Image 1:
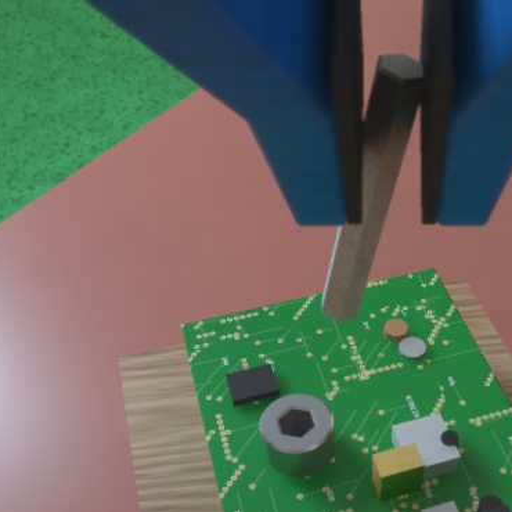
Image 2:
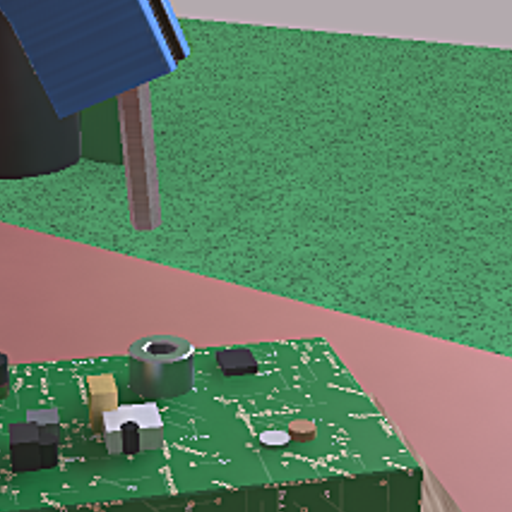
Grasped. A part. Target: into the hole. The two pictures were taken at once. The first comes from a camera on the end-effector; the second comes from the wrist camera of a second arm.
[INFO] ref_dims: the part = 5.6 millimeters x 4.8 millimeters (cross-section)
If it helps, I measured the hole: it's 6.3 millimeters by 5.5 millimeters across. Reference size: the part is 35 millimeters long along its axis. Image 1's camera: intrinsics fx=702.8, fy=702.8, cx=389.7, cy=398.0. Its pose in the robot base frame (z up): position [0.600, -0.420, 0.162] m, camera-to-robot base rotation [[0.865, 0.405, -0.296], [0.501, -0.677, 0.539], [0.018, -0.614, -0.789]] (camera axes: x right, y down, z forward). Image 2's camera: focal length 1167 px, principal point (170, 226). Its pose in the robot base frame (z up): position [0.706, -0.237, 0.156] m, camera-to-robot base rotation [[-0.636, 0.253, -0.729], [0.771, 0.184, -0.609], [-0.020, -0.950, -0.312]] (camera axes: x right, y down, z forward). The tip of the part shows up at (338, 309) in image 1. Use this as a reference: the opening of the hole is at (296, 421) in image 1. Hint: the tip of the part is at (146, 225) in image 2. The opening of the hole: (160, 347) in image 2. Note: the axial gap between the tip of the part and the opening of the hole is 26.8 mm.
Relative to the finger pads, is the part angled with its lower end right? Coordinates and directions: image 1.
No
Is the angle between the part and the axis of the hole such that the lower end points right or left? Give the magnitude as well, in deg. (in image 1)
Left, 12.4°
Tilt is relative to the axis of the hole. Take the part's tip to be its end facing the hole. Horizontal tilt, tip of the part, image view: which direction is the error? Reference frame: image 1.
Left
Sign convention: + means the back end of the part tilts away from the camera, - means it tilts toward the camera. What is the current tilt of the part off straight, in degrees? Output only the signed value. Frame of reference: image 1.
-3.0
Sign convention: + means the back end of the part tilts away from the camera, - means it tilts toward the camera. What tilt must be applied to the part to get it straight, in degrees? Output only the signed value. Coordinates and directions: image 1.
+3.0
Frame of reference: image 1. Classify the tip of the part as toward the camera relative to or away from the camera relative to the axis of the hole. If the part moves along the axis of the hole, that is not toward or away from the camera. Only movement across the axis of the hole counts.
Toward
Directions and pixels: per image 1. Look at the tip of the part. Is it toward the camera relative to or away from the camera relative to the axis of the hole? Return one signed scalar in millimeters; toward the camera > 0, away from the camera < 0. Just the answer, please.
1.7
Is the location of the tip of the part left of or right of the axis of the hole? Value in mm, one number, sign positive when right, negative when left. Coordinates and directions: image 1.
8.0
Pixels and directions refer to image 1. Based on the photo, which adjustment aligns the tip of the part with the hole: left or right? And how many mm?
Left, 8.0 mm
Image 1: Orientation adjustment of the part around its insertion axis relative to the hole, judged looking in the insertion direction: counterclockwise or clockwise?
counterclockwise
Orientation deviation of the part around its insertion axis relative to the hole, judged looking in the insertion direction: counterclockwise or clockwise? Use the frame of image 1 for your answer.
clockwise
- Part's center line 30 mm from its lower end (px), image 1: (390, 111)
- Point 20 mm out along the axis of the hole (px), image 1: (284, 339)
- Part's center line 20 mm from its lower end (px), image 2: (136, 121)
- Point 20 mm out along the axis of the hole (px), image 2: (158, 246)
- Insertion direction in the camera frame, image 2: [0.02, 0.95, 0.31]
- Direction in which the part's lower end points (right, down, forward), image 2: [0.08, 0.86, 0.51]
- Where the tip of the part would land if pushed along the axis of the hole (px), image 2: (150, 365)
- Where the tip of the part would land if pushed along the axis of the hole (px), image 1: (345, 424)
